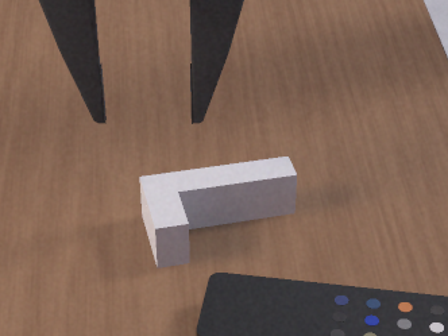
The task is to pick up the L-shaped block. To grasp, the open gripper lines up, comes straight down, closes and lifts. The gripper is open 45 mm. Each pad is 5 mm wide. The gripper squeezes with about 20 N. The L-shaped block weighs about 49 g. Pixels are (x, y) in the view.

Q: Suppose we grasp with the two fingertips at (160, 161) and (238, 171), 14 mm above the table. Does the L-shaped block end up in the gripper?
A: No
